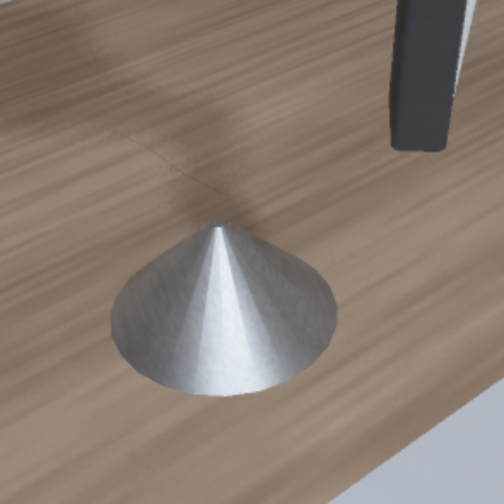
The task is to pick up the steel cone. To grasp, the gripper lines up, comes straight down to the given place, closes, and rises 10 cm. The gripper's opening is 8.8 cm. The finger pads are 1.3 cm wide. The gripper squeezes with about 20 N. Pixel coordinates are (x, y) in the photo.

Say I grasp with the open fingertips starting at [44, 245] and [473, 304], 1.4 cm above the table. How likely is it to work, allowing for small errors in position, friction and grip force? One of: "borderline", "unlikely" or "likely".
unlikely
